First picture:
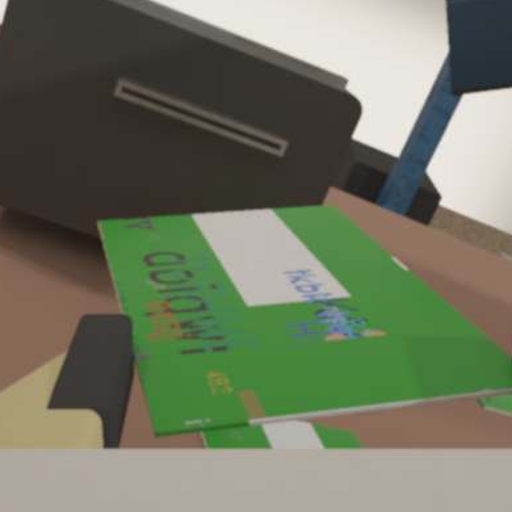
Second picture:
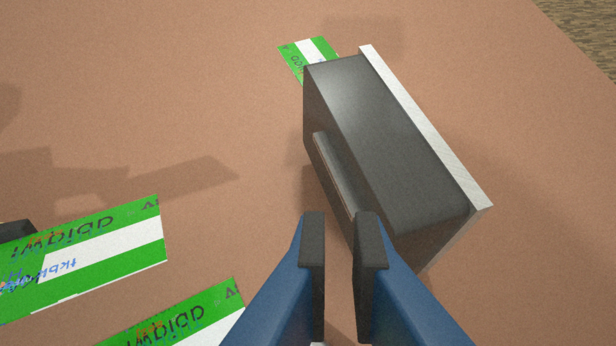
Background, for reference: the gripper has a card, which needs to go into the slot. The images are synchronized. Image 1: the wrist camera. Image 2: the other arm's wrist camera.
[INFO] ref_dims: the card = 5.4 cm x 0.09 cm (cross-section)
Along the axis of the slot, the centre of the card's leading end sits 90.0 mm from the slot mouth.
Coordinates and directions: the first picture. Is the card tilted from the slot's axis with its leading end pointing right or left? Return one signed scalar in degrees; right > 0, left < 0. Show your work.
Leading end at (218, 214)
50 mm back along its center line: (281, 302)
If it were straight, that would be at (242, 307)
The difference has a component of 39.7 px right
At about 5.84 px/mm, that's 39.7 / 5.84 = 6.8 mm
Its back end leans asin(6.8 / 50) = 8° that way, so its leading end points left
=> -8
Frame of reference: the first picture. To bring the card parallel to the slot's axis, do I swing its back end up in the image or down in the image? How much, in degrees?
1° down
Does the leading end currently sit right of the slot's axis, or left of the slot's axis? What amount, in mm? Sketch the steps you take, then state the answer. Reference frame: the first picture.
Leading end at (218, 214), slot at (203, 119)
Gap along the axis ≈ 90.0 mm
Pushed straight in, it lands at (196, 126)
Its miss has a component of 6.8 px left
Scale that way ≈ 3.09 px/mm
Offset = 6.8 / 3.09 = 2.2 mm
=> 2.2 mm left
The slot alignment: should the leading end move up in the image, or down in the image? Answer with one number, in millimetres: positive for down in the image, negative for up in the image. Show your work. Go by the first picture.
Leading end at (218, 214), slot at (203, 119)
Gap along the axis ≈ 90.0 mm
Pushed straight in, it lands at (196, 126)
Its miss has a component of 7.3 px down in the image
Scale that way ≈ 3.11 px/mm
Offset = 7.3 / 3.11 = 2.3 mm
=> -2.3
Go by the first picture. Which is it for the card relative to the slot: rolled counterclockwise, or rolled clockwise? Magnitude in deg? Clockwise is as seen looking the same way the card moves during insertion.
21° counterclockwise
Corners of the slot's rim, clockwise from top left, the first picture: (124, 86), (280, 144), (278, 149), (122, 92)
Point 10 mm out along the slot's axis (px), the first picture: (205, 125)
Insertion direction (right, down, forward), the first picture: [-0.08, -0.44, 0.90]
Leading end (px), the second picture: (161, 222)
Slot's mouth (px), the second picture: (330, 174)
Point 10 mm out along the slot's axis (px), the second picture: (313, 179)
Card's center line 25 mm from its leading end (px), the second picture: (107, 242)
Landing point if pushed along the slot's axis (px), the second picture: (329, 175)
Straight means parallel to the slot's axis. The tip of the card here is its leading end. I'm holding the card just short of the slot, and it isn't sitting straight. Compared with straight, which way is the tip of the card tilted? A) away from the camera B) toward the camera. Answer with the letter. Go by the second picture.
A
